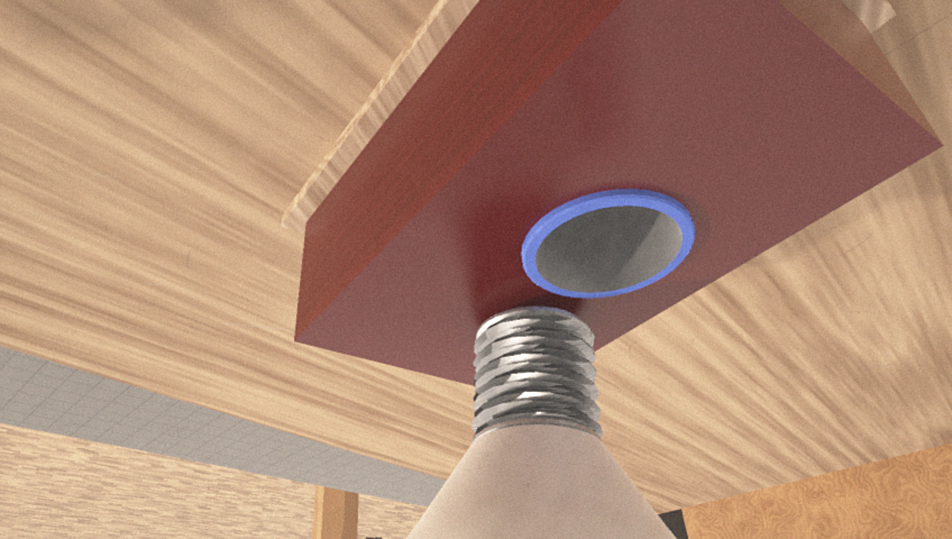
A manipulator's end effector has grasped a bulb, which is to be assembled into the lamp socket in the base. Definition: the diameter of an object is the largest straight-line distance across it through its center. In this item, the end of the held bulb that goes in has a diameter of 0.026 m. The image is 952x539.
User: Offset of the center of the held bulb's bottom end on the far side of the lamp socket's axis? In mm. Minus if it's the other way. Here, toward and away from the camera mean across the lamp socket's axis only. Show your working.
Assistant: Leading end at [533, 335], lamp socket at [608, 253]
Gap along the axis ≈ 1.3 mm
Pushed straight in, it lands at [533, 330]
Its miss has a component of 63.9 px to the far side
Scale that way ≈ 2.61 px/mm
Offset = 63.9 / 2.61 = 24.5 mm
Answer: 24.5
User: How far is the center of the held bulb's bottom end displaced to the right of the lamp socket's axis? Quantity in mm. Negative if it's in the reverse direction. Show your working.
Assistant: Leading end at [533, 335], lamp socket at [608, 253]
Gap along the axis ≈ 1.3 mm
Pushed straight in, it lands at [533, 330]
Its miss has a component of 86.5 px left
Scale that way ≈ 5.03 px/mm
Offset = 86.5 / 5.03 = 17.2 mm
Answer: -17.2
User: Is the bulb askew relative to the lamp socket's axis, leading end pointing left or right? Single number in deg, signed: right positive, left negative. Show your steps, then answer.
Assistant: Leading end at [533, 335]
30 mm back along its center line: [537, 472]
If it were straight, that would be at [552, 473]
The difference has a component of 13.5 px left
At about 5.26 px/mm, that's 13.5 / 5.26 = 2.6 mm
Its tail end leans asin(2.6 / 30) = 5° that way, so its leading end points right
Answer: 5
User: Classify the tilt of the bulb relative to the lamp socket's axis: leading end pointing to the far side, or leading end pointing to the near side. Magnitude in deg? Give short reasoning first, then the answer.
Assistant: Leading end at [533, 335]
30 mm back along its center line: [537, 472]
If it were straight, that would be at [552, 473]
The difference has a component of 2.5 px to the near side
At about 1.68 px/mm, that's 2.5 / 1.68 = 1.5 mm
Its tail end leans asin(1.5 / 30) = 3° that way, so its leading end points to the far side
Answer: far side, 3°
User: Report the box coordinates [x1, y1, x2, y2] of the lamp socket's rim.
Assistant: [535, 205, 682, 292]
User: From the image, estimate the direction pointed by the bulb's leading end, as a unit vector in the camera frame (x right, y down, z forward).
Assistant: [0.03, -0.80, 0.60]
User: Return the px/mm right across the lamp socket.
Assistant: 5.5
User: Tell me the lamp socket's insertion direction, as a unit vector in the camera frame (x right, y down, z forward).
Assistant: [-0.07, -0.82, 0.57]
